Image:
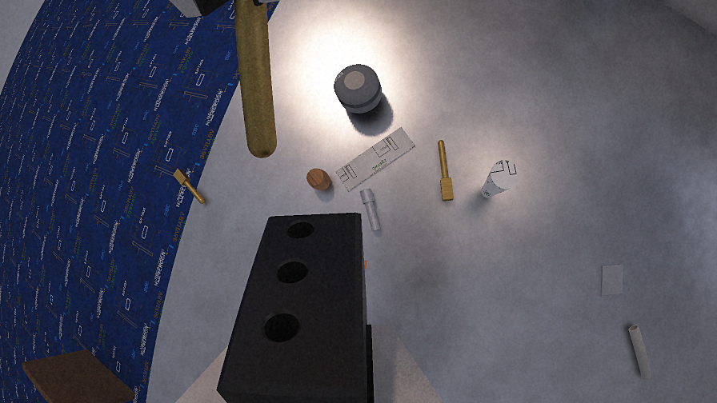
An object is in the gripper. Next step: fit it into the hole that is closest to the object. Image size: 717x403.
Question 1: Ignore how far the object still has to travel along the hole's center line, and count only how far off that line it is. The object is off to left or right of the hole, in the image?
Left

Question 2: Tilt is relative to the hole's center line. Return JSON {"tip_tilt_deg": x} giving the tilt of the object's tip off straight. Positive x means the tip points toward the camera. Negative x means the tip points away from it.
{"tip_tilt_deg": 3}

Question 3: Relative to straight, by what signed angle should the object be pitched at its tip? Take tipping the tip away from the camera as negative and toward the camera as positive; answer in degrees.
-3°

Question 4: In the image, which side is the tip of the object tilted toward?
Left
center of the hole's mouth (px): (300, 228)
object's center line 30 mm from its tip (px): (252, 37)
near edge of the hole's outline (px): (302, 236)
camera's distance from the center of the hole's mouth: 10.1 cm
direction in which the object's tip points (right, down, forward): [0.01, 0.87, 0.49]

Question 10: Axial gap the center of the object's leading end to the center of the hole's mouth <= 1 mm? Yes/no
no
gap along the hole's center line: 24 mm
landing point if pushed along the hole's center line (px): (280, 231)
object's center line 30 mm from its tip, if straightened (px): (243, 39)
